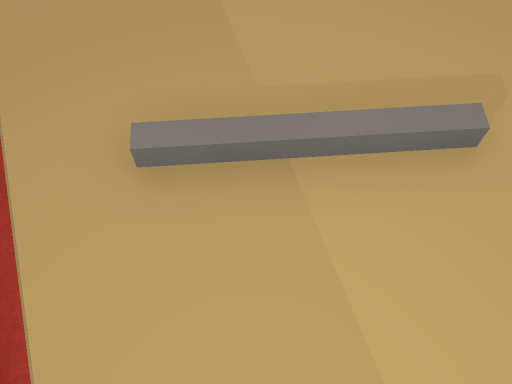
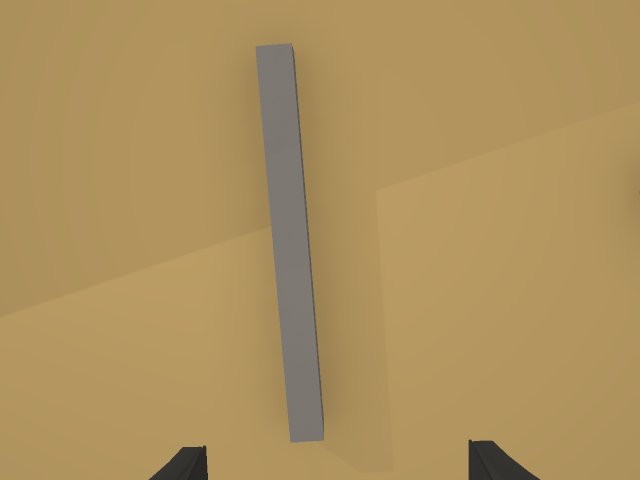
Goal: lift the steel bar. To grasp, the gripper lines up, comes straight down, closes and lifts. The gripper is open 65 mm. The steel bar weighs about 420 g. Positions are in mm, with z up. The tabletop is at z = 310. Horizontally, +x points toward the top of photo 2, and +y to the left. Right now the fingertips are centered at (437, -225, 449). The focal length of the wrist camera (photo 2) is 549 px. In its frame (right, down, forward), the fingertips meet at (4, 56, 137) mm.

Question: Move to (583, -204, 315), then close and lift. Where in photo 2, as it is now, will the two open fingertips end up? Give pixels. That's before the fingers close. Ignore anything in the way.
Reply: (219, 15) and (359, 10)

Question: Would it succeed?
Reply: No.
